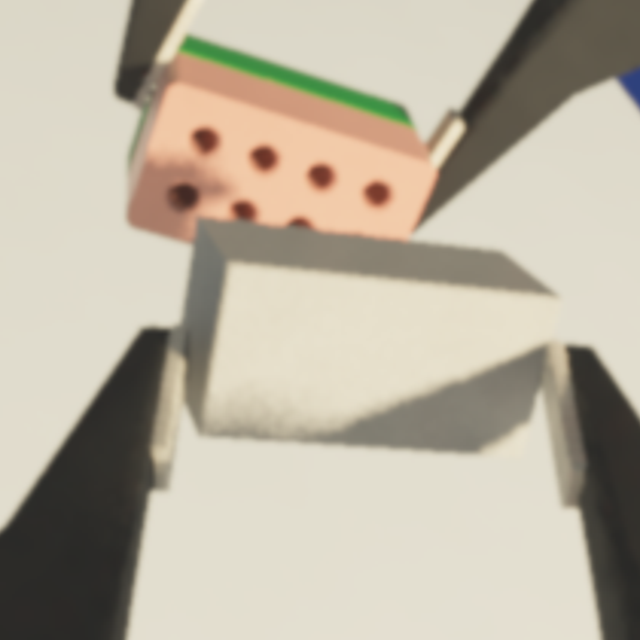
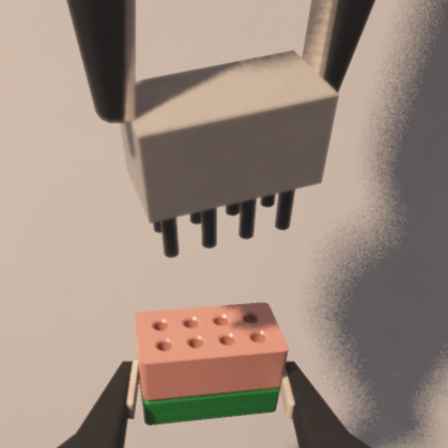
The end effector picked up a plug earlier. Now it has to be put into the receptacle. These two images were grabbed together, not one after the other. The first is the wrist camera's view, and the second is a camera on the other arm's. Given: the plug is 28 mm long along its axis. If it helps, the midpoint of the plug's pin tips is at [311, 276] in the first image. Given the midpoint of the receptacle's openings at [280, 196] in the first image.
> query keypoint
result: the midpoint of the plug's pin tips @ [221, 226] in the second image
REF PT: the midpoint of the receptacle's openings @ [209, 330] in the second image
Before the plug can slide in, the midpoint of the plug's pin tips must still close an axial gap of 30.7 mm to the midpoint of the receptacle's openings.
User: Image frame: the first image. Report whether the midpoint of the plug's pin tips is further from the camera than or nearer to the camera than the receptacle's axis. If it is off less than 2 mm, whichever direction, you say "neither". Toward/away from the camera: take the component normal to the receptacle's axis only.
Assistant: nearer

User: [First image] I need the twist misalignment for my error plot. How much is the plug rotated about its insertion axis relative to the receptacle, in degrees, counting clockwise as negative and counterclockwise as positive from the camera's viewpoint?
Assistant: 8°

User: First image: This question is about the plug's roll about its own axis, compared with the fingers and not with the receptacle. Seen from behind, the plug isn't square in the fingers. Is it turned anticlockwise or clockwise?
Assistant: clockwise

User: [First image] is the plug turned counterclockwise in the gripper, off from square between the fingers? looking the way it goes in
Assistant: no

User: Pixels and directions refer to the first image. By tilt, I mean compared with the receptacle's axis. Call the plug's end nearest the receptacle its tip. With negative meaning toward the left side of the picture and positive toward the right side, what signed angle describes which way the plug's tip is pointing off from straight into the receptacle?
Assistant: -10°

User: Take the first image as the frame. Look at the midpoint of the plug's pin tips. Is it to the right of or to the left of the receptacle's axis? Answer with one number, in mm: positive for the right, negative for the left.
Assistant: +2

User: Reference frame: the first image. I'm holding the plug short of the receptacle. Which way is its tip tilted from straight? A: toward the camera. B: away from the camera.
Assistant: B

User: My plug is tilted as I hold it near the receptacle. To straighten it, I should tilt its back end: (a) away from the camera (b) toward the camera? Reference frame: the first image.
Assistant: a
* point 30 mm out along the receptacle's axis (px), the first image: [302, 303]
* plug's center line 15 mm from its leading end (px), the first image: [347, 321]
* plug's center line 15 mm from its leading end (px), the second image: [222, 160]
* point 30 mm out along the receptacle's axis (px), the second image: [215, 221]
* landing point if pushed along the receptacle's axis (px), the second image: [213, 339]
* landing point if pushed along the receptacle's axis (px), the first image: [287, 169]

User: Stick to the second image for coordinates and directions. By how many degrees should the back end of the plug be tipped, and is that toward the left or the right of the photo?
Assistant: 3°, toward the right.

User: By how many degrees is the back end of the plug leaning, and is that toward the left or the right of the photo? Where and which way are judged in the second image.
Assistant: 3°, toward the left.
